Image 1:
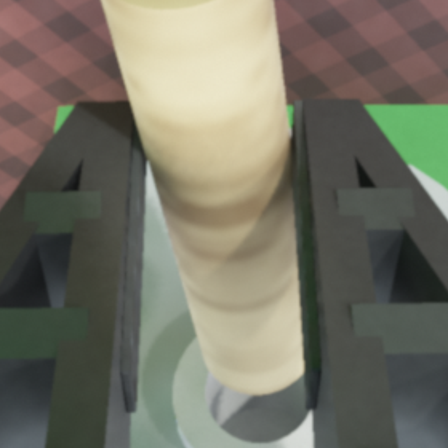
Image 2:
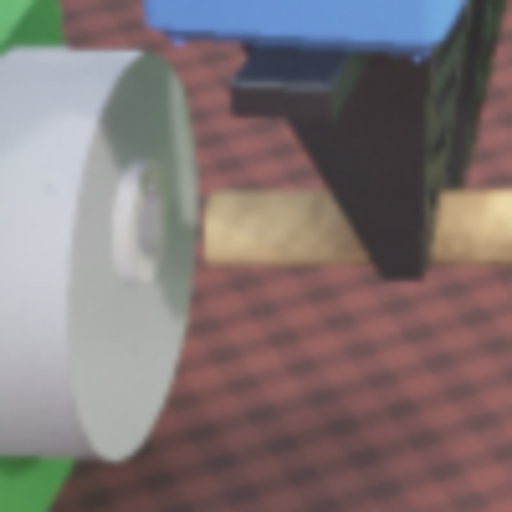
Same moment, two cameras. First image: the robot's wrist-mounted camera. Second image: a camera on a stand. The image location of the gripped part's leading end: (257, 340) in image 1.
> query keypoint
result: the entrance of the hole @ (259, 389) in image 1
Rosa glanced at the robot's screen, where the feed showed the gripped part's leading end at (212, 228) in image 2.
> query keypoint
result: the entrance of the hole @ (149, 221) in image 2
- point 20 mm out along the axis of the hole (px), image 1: (255, 298)
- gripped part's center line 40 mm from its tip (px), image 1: (208, 95)
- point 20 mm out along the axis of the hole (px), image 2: (273, 226)
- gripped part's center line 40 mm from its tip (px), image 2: (465, 228)
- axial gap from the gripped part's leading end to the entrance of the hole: 10.0 mm
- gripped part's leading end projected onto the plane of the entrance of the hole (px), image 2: (150, 225)
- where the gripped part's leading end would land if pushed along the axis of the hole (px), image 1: (259, 383)
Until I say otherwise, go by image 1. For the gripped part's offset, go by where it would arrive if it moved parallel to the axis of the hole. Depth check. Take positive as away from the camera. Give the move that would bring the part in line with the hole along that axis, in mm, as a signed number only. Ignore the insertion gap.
-0.7
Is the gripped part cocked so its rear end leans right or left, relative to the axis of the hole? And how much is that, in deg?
left, 4 deg
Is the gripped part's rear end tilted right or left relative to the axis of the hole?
left
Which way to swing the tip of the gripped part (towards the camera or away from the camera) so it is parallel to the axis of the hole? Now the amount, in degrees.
0 deg
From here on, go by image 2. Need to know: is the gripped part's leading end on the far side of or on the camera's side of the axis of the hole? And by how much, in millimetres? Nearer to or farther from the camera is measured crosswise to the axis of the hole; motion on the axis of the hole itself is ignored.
far side, 0.4 mm
